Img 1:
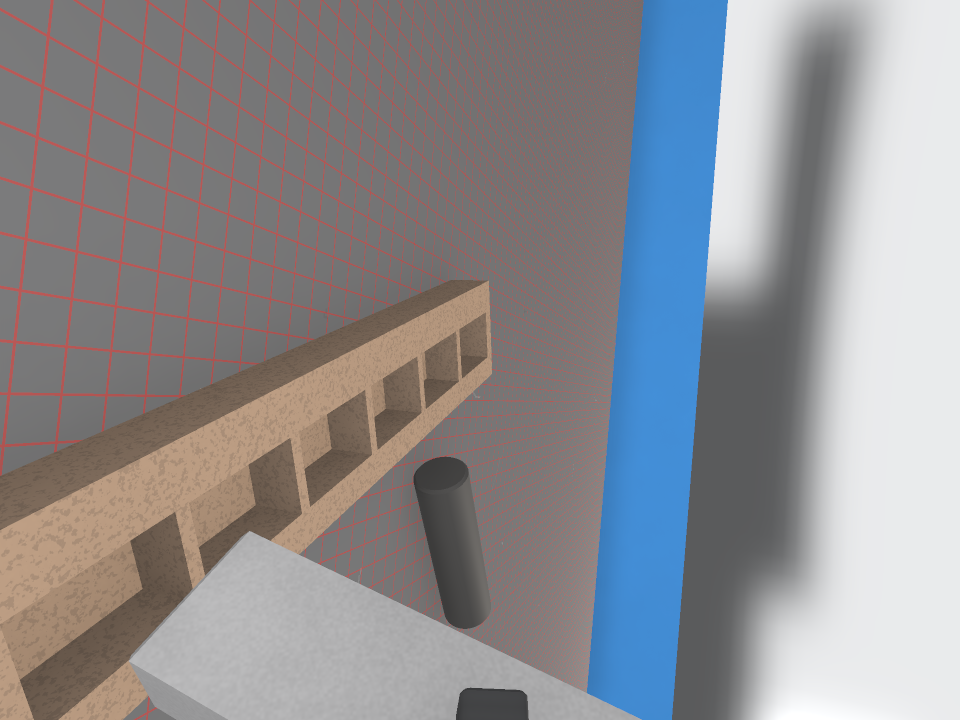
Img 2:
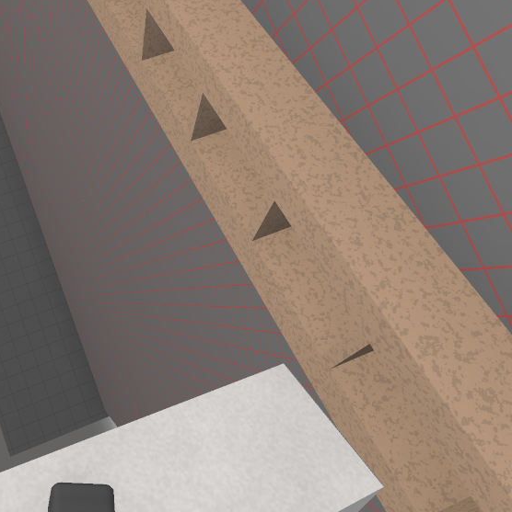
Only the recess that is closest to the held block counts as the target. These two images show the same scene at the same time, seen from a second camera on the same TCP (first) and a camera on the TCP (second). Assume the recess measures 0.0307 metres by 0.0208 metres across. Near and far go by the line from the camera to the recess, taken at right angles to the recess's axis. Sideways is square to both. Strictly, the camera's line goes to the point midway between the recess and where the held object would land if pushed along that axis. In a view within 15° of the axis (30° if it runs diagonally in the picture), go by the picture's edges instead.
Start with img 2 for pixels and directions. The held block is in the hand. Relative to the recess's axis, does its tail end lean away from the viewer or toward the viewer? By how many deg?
15° toward
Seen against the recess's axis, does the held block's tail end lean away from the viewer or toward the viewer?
Toward
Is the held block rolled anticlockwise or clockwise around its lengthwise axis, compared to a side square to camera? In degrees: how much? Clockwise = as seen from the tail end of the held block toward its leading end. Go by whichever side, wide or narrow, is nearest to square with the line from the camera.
14° anticlockwise
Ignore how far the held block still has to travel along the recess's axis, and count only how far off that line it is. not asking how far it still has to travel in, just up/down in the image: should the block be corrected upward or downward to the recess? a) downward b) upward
a
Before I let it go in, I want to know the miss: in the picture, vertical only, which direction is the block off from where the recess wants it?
Up
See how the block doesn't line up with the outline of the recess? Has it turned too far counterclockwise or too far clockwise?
counterclockwise
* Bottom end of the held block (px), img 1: (199, 612)
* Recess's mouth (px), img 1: (114, 612)
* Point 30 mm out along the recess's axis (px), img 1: (256, 654)
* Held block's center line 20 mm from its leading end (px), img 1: (298, 665)
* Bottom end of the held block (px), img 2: (317, 438)
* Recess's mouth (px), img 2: (395, 432)
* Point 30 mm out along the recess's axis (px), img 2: (258, 495)
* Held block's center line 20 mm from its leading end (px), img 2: (234, 477)
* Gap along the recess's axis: 1.44 cm
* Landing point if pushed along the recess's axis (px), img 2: (381, 410)
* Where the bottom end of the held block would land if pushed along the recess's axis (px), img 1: (136, 594)
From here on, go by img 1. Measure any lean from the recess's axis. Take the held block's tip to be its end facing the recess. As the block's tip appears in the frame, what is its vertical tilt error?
Tip tilted up
